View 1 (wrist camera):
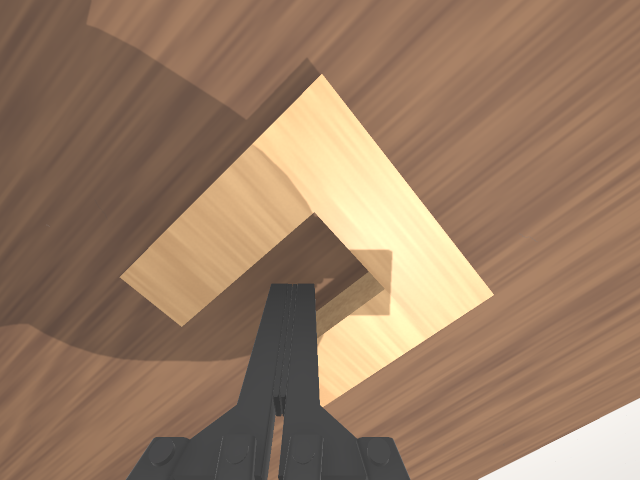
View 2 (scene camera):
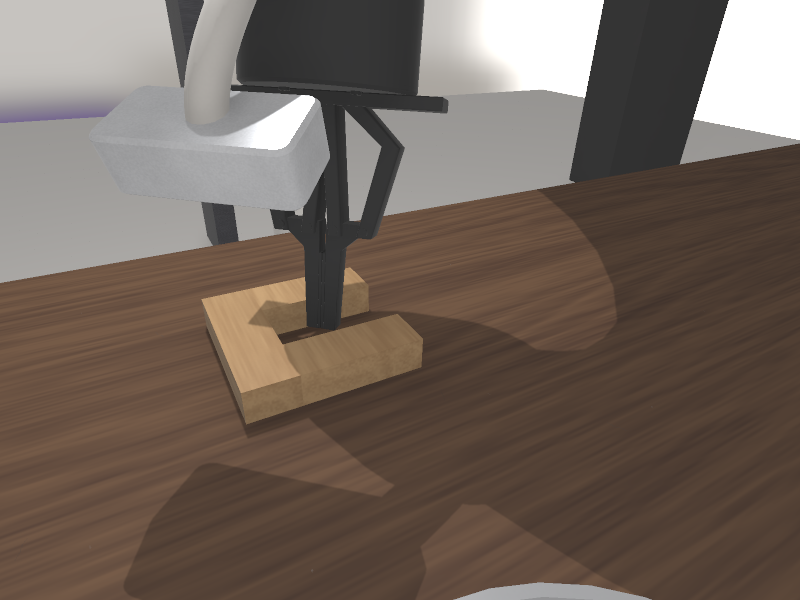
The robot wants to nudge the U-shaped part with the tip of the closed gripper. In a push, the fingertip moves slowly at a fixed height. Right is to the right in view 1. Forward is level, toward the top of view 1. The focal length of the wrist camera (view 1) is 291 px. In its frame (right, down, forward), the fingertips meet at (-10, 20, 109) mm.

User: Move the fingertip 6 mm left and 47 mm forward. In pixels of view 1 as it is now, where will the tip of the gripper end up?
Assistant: (270, 162)

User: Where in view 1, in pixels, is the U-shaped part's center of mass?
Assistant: (320, 265)

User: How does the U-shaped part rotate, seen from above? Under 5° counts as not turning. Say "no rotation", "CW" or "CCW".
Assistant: CW
